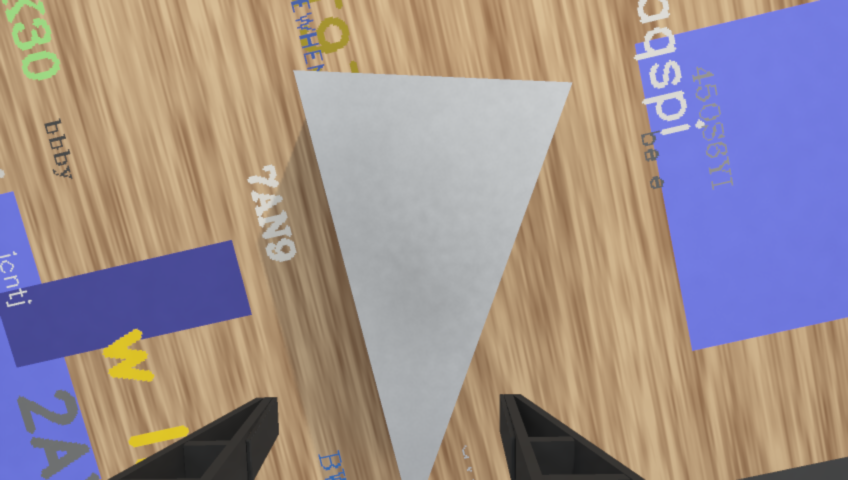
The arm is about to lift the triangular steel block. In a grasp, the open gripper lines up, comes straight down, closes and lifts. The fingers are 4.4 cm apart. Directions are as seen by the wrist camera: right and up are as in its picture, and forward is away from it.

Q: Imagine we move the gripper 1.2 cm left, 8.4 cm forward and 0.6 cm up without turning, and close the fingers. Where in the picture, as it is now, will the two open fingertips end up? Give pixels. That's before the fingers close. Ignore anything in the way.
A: (295, 330) and (433, 328)

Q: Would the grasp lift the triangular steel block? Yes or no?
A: No

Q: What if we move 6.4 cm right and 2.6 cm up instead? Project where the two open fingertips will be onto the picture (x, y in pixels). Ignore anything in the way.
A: (598, 283) and (821, 280)

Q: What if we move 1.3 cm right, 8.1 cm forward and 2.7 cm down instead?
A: (373, 436) and (513, 434)

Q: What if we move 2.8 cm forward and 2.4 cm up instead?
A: (302, 286) and (486, 283)
